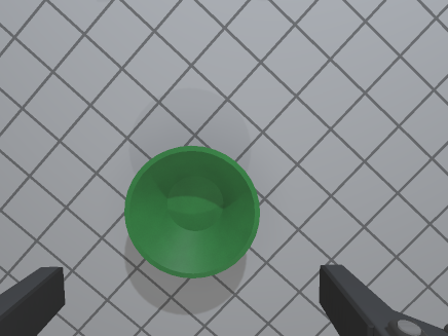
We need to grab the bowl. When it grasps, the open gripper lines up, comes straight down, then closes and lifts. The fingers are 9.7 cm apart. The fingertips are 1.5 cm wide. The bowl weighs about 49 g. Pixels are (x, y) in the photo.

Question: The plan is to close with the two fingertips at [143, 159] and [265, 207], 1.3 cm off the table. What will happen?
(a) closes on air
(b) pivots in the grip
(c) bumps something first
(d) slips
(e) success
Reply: e
